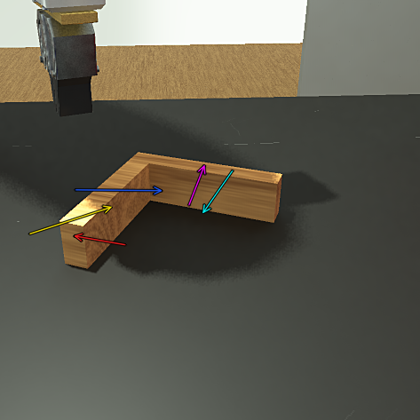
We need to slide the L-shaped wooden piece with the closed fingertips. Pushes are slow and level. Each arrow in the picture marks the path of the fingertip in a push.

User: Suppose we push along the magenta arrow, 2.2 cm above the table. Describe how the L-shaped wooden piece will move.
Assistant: It slides, and turns counterclockwise by about 25° (seen from above).
